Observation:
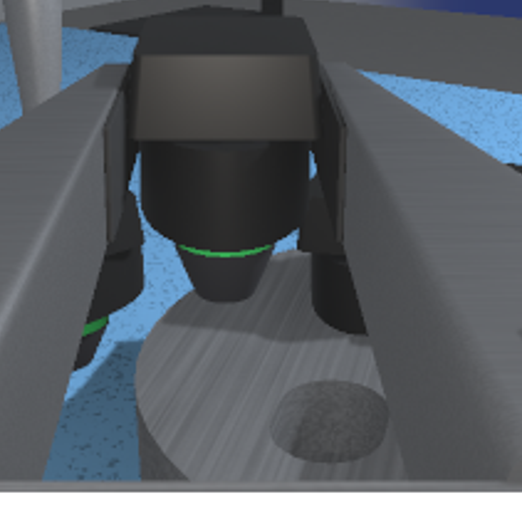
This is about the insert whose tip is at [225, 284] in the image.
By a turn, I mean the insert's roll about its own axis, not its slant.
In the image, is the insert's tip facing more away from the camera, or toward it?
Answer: Away
